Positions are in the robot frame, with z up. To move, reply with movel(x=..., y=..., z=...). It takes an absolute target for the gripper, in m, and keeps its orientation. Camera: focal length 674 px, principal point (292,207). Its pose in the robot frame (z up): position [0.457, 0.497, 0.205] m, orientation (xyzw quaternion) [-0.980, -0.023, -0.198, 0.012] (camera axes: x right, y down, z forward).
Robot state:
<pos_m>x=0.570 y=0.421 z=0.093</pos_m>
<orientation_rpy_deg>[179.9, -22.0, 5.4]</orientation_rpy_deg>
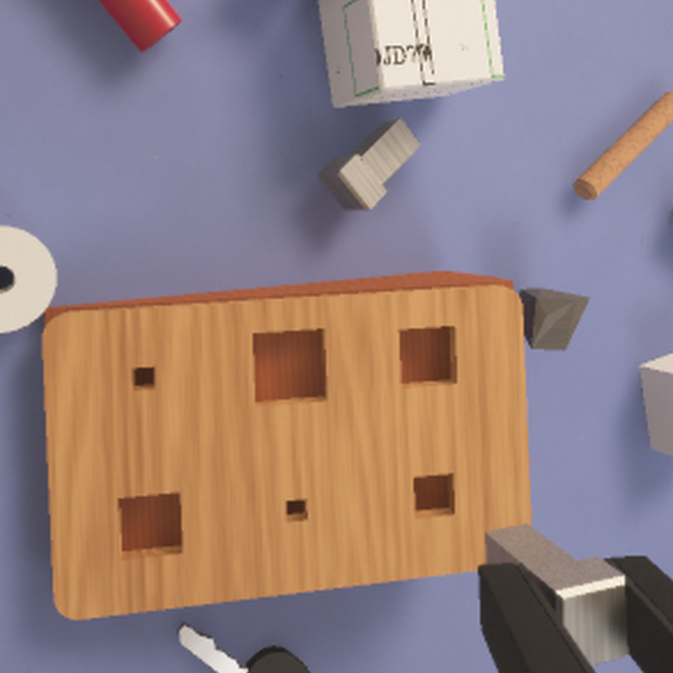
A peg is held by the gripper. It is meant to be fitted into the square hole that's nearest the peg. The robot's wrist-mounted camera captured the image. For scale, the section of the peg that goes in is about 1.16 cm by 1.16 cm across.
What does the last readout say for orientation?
[179.9, -22.0, 5.4]
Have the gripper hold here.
movel(x=0.570, y=0.421, z=0.093)
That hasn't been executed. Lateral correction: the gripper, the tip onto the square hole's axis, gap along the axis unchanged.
movel(x=0.564, y=0.420, z=0.091)
